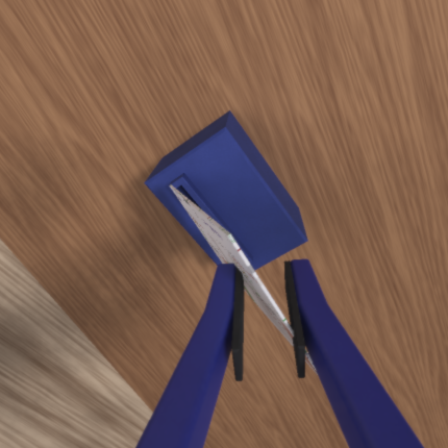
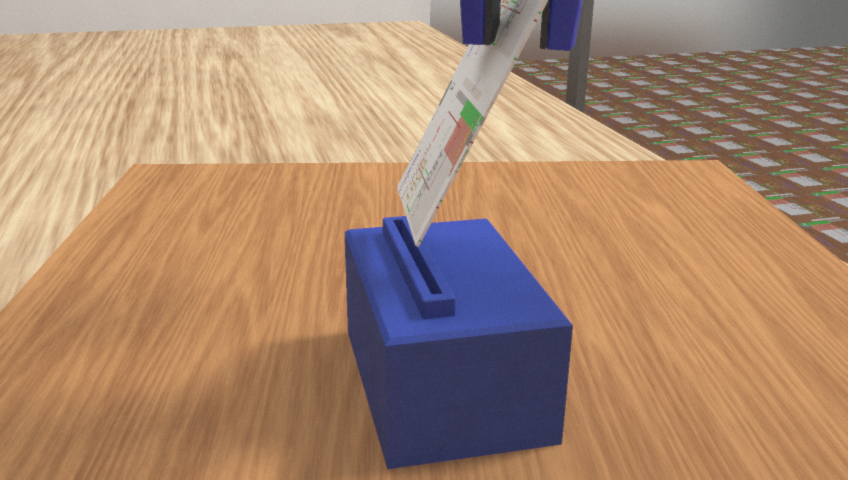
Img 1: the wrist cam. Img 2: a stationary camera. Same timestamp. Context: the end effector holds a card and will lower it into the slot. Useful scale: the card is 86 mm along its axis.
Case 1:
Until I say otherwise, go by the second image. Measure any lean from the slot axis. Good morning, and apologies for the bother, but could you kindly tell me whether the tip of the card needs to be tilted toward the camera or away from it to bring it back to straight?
Away

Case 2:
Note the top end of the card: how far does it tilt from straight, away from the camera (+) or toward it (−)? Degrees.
5°
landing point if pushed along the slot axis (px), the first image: x=203, y=219

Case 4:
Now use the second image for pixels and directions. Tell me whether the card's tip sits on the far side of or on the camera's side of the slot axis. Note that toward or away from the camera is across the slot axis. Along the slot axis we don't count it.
far side

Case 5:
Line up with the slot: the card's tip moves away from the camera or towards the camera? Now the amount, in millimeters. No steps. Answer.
6.0 mm towards
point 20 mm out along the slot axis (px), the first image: x=208, y=248
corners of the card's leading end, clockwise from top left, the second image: x=397, y=188, x=399, y=189, x=417, y=245, x=414, y=244
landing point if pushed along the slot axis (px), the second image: x=406, y=245

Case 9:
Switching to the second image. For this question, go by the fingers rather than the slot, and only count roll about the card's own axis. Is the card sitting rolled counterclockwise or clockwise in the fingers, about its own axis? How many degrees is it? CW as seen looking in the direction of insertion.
27 degrees counterclockwise

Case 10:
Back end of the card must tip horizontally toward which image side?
Left

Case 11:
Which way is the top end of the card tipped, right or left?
It's tipped right.
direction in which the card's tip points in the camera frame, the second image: [-0.45, 0.85, 0.28]

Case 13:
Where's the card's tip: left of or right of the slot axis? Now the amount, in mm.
2.7 mm left

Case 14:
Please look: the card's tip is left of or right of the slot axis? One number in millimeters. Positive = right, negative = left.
-2.7
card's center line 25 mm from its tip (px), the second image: x=443, y=142
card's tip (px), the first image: x=200, y=229
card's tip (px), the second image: x=406, y=214
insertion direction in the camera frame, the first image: [0.00, -0.41, 0.91]
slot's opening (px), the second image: x=415, y=253
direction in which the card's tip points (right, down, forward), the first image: [-0.38, -0.14, 0.91]
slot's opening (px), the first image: x=212, y=226
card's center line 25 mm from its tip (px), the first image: x=215, y=244

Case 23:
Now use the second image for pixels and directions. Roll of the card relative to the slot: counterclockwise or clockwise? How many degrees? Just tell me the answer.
6 degrees clockwise
